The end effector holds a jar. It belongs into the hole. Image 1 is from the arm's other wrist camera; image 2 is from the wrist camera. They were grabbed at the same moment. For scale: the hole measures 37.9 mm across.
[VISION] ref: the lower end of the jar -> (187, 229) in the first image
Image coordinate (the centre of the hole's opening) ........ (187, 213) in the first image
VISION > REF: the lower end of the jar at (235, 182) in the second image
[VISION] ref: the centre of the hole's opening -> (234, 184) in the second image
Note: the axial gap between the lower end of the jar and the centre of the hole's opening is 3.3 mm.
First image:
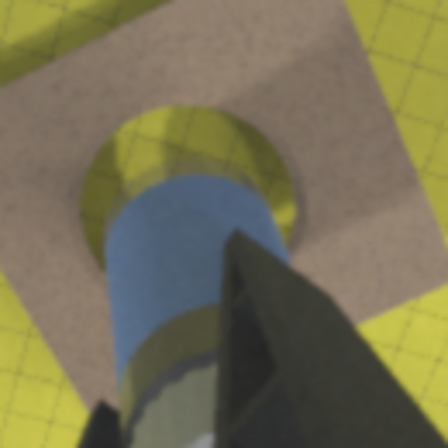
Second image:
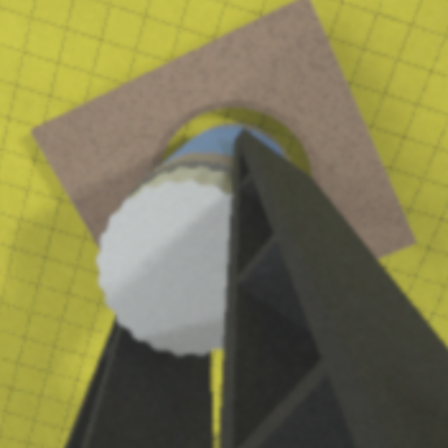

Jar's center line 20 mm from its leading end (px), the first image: (201, 289)
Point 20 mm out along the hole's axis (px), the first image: (190, 254)
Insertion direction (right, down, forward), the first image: [-0.04, -0.40, 0.92]
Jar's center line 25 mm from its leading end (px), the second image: (222, 204)
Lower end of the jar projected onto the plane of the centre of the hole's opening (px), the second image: (235, 177)
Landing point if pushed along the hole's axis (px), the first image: (187, 223)
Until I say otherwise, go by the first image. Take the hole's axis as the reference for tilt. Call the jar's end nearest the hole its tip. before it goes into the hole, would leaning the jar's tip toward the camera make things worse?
yes
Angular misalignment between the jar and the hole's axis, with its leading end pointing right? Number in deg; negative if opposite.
-4
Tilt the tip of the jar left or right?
Right
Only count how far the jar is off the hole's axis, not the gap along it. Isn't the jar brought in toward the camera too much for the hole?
No
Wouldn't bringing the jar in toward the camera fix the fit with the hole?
Yes
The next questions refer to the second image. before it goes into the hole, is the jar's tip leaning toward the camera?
no
